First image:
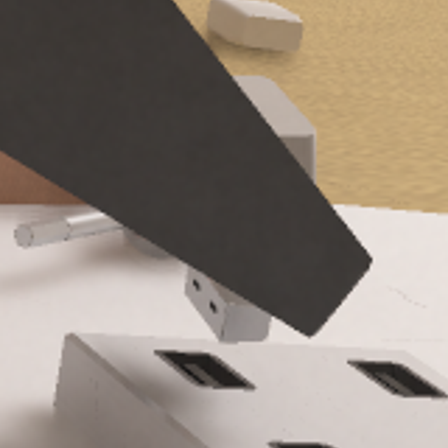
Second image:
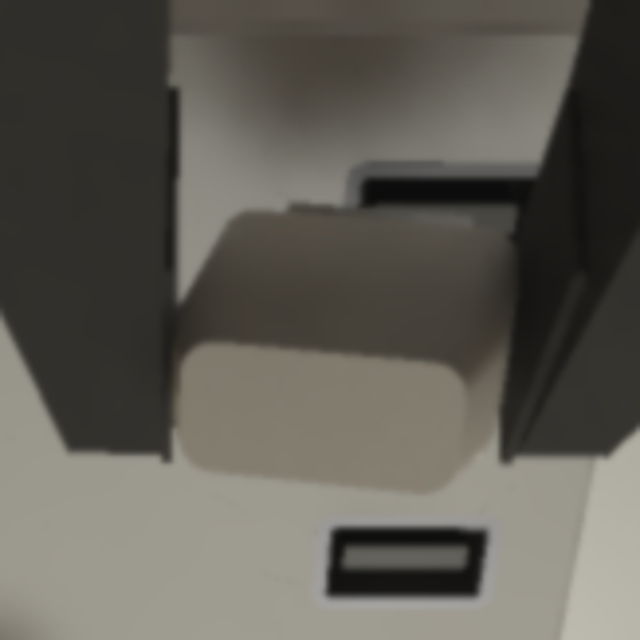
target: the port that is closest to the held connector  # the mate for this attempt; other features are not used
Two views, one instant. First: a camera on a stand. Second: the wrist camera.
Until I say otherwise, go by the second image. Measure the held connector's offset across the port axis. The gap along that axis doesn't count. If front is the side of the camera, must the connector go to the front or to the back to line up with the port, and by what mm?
To the back, 3.4 mm.
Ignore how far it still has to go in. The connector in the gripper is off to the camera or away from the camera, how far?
To the camera, 3.4 mm.
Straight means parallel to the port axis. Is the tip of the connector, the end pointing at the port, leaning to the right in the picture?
Yes
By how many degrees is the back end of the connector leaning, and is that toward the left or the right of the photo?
10°, toward the left.
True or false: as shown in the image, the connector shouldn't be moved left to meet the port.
True
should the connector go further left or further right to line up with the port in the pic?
further right
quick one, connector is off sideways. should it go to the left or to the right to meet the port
to the right
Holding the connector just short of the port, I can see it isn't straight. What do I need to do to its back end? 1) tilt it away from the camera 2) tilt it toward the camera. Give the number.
1
